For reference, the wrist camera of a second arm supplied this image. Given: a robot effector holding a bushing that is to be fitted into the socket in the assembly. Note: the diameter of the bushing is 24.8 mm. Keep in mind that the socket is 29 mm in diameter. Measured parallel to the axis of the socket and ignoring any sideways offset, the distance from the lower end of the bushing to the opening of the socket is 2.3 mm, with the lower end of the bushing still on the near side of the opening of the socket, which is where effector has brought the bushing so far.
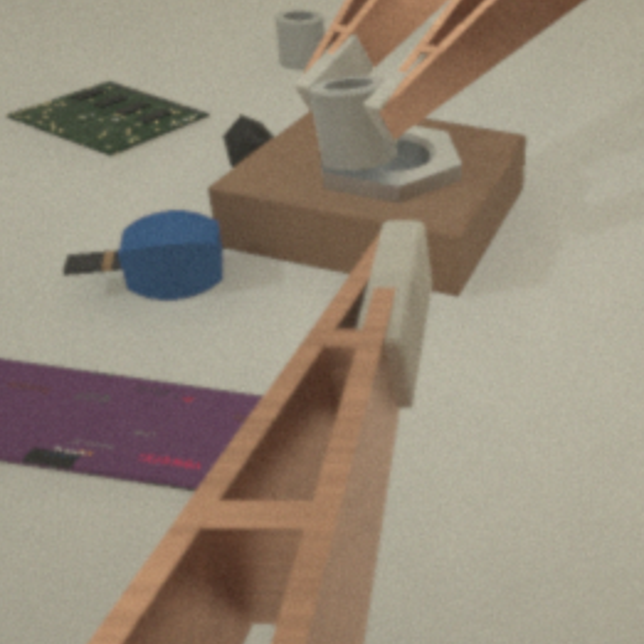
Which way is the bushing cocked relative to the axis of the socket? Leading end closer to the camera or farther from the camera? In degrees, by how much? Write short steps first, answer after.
If it were straight, the bushing would be seen about 64° from end-on
It's seen about 73° from end-on
Its top leans 73 - 64 = 9° farther from the camera, so its leading end points closer to the camera
=> Closer, 9°
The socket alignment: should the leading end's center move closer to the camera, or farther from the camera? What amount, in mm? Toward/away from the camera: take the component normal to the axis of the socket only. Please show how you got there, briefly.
Leading end at [360, 158], socket at [388, 150]
Gap along the axis ≈ 2.3 mm
Pushed straight in, it lands at [360, 164]
Its miss has a component of 13.2 px closer to the camera
Scale that way ≈ 1.29 px/mm
Offset = 13.2 / 1.29 = 10.2 mm
=> Farther, 10.2 mm
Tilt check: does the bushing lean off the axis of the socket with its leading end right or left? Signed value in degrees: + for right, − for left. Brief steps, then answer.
Leading end at [360, 158]
20 mm back along its center line: [350, 99]
If it were straight, that would be at [357, 101]
The difference has a component of 6.4 px left
At about 3.18 px/mm, that's 6.4 / 3.18 = 2.0 mm
Its top leans asin(2.0 / 20) = 6° that way, so its leading end points right
=> +6
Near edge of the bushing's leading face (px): [359, 169]
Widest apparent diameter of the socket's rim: 84 px
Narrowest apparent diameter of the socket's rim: 36 px
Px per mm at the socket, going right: 2.9
